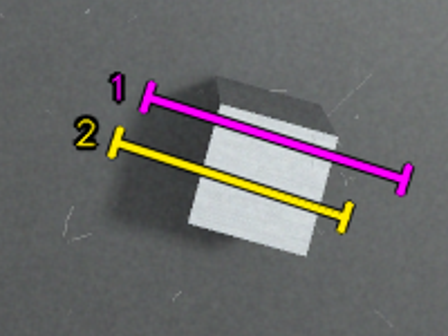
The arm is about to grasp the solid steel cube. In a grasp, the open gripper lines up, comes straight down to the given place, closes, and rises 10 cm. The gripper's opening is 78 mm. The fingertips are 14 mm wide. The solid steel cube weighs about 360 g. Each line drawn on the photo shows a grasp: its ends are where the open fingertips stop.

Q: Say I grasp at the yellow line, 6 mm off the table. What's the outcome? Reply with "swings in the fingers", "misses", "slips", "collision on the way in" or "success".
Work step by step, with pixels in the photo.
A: Open fingertips: (115, 142) and (345, 217)
Way in: clear.
The fingers overlap it by 30 mm from their tips.
Width at the pads: 36 mm
Once gripped, the pads press on it head-on.
Weight: about 360 g
Center of mass: (258, 160), 15 mm horizontally from the middle of where it's gripped
The pads can hold that.
Answer: success
